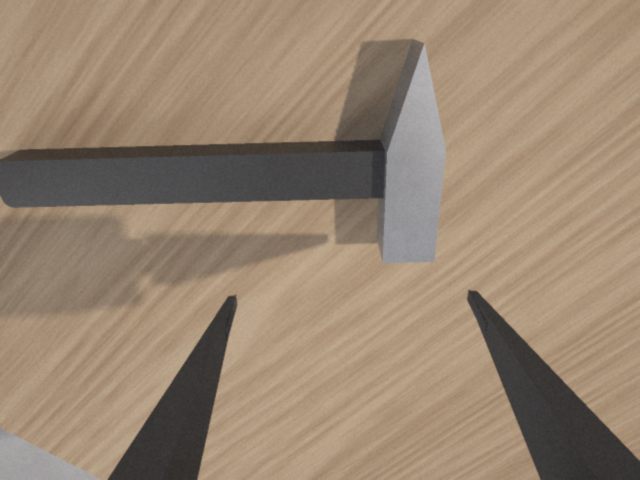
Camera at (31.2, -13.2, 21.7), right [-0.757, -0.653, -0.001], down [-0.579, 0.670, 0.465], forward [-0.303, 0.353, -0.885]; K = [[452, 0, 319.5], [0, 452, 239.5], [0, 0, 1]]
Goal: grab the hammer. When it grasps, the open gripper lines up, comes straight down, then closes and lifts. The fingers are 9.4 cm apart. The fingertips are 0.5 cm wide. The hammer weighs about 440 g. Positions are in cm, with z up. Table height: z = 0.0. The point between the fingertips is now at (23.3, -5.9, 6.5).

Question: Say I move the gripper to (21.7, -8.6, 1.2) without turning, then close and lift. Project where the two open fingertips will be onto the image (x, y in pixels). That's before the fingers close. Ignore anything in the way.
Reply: (310, 221) and (498, 217)

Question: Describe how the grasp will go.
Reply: It's held firmly, and lifts cleanly.

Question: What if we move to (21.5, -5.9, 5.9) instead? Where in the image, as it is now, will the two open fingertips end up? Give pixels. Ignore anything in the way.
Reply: (272, 313) and (490, 309)

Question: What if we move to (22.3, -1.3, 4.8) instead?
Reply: (203, 350) and (397, 346)

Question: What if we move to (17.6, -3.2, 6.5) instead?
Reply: (300, 401) and (502, 398)

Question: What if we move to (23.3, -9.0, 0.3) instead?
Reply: (292, 191) and (479, 186)

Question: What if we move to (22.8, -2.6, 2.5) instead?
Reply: (219, 299) and (401, 295)

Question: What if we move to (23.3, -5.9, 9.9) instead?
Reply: (220, 356) and (495, 351)

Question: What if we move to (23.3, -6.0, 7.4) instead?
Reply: (234, 311) and (476, 306)

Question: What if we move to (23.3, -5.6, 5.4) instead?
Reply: (236, 290) and (453, 285)
